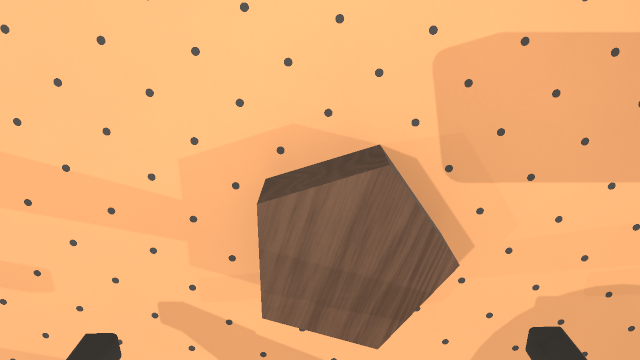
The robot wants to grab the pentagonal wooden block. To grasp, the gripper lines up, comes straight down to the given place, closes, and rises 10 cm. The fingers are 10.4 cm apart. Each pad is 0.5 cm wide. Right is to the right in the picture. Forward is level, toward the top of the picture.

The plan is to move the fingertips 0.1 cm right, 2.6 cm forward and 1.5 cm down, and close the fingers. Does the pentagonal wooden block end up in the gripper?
Yes

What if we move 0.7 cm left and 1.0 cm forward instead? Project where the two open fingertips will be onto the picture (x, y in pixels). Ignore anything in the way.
[87, 312] and [506, 306]
